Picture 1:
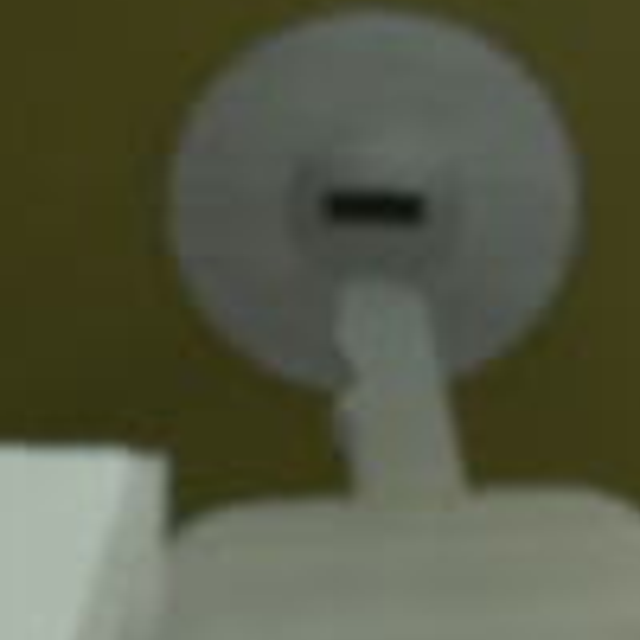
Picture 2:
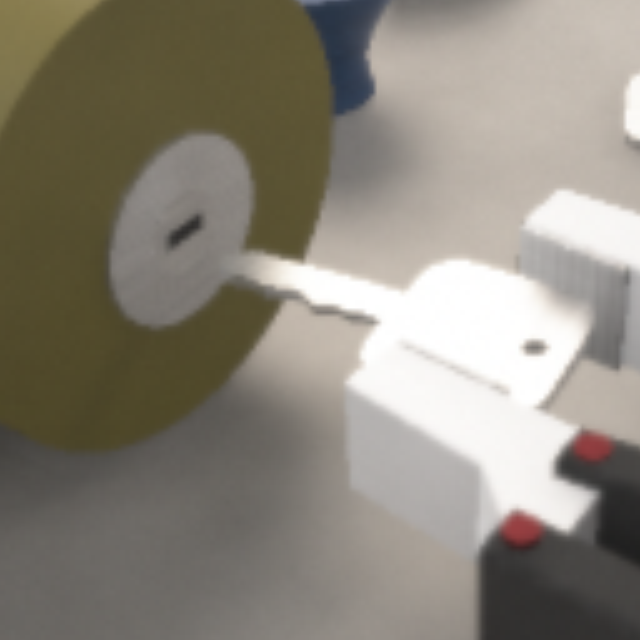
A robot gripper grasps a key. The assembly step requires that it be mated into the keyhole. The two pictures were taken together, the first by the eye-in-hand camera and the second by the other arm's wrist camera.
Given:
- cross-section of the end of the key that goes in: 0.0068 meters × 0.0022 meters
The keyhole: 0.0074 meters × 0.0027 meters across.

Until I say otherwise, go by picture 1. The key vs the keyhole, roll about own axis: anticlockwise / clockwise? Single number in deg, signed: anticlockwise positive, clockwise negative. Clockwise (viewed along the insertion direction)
0
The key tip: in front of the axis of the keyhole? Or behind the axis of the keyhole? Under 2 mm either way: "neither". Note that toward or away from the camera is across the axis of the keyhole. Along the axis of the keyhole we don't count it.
Behind
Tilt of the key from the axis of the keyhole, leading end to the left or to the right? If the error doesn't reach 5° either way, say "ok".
Left
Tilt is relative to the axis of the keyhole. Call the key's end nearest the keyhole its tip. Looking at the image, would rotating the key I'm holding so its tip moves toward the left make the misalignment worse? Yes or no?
Yes
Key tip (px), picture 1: (367, 293)
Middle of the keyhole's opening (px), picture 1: (374, 207)
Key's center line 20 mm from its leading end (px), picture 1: (393, 447)
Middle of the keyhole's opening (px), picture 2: (184, 231)
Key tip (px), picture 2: (224, 264)
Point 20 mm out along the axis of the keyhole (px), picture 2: (295, 277)
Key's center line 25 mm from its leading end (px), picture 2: (379, 310)
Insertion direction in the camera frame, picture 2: [-0.87, -0.33, 0.37]
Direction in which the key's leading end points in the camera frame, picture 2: [-0.92, -0.26, 0.28]
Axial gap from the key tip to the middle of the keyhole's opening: 6.7 mm
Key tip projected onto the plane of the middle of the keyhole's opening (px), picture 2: (188, 249)
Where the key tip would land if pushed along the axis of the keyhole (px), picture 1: (373, 250)
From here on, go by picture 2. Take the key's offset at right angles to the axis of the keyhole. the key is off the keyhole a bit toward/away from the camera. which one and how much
away, 2.4 mm
